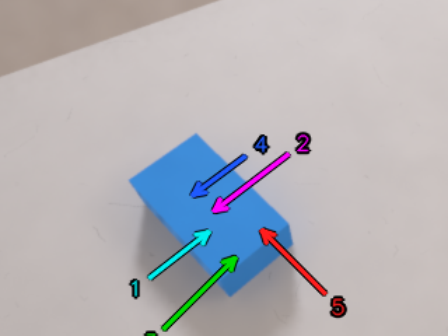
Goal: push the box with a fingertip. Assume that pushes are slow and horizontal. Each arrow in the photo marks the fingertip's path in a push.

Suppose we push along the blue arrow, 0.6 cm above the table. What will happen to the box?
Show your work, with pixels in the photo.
The push goes from [244, 156] to [193, 194].
In the photo, it goes mostly left.
The center of mass is at [212, 213]. Projected to the push's height, it's at [215, 219].
The push's line passes above the center of mass.
Pushing left, above the center of mass, turns it counterclockwise.
Answer: It slides, and turns counterclockwise by about 35° (seen from above).
